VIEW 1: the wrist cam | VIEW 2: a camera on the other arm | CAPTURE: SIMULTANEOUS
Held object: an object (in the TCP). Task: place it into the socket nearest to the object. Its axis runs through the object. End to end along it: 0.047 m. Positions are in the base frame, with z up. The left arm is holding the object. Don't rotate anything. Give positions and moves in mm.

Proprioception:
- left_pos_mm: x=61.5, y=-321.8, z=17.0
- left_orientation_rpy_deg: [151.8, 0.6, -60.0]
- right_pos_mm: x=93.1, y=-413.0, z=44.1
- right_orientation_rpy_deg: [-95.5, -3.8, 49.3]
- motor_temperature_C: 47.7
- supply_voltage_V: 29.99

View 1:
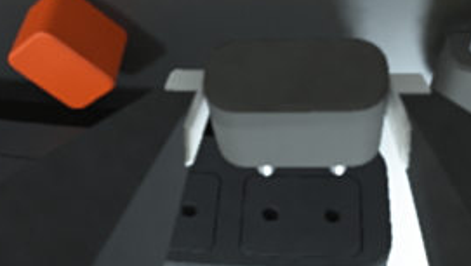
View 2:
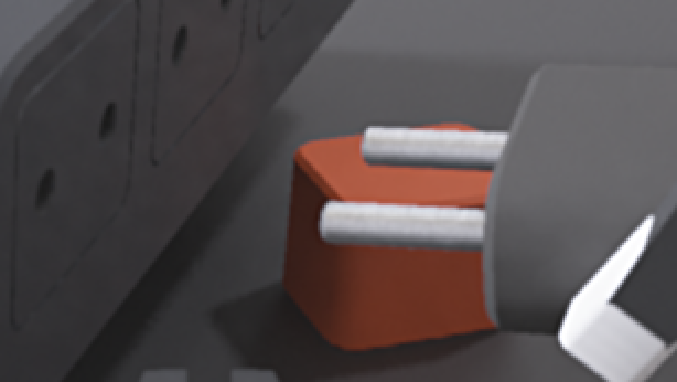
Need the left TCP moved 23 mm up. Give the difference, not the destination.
x=0.0, y=0.0, z=23.0
